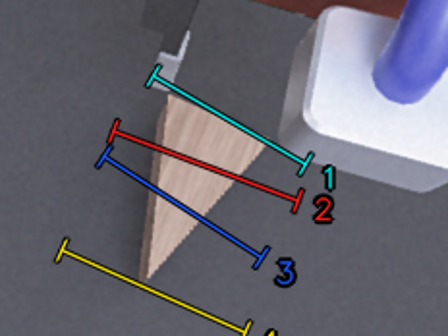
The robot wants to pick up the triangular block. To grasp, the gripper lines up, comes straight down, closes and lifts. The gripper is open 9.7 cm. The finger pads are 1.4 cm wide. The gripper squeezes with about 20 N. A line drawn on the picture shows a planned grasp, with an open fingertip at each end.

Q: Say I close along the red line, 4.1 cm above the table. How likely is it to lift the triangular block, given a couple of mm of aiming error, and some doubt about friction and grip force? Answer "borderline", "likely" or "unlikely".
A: unlikely
